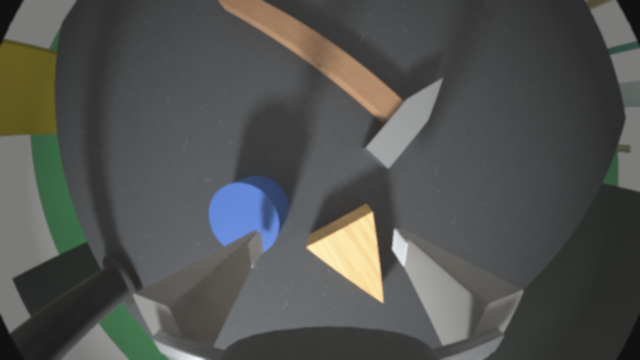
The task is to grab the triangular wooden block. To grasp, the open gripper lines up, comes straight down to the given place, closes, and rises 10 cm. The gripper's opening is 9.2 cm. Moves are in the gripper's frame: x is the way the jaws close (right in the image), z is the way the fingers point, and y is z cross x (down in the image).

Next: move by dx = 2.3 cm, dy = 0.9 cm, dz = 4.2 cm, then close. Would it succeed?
Yes
